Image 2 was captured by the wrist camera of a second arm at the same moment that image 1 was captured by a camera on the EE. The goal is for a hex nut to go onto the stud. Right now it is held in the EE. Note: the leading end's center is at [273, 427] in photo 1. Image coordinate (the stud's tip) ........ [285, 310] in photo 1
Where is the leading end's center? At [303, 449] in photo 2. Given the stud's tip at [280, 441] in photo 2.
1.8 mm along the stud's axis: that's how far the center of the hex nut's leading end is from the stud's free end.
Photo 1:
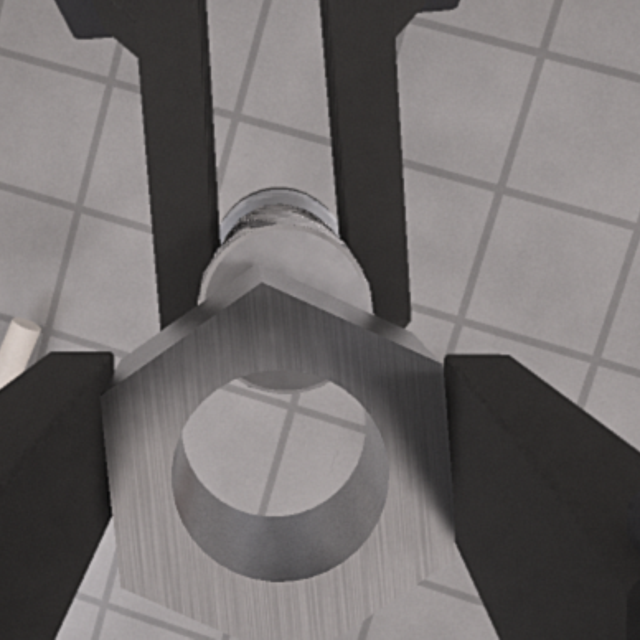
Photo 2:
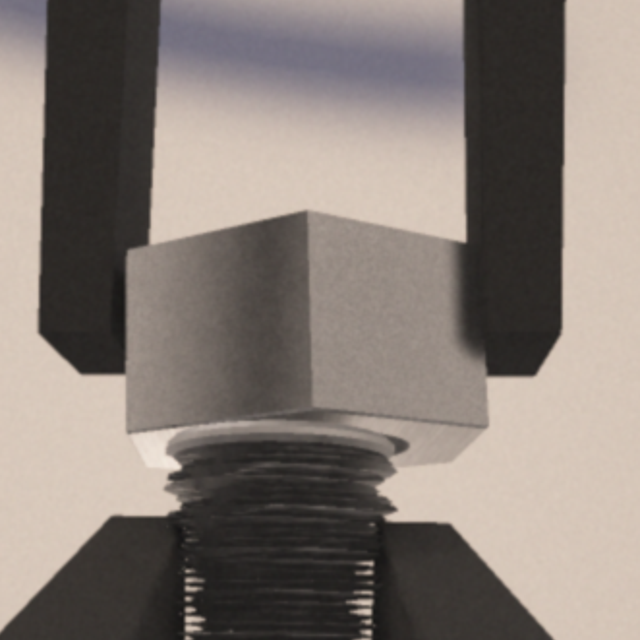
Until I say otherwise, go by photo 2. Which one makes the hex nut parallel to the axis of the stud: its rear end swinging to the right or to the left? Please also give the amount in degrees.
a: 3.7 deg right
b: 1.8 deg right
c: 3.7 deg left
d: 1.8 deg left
b
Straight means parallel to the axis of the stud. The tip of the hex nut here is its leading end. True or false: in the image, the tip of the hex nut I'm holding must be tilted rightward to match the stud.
False
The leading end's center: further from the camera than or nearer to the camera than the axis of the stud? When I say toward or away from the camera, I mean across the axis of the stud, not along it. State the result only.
further
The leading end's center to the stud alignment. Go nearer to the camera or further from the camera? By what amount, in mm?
15.3 mm nearer
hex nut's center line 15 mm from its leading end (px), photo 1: [278, 462]
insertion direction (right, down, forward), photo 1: [0.03, -0.09, 1.00]
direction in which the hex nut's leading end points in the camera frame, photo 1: [0.00, -0.09, 1.00]
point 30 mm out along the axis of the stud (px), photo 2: [283, 165]
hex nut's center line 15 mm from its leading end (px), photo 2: [299, 323]
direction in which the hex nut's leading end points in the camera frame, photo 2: [0.01, 0.98, -0.22]
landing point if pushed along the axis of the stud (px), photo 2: [302, 464]
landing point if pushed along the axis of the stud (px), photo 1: [273, 423]
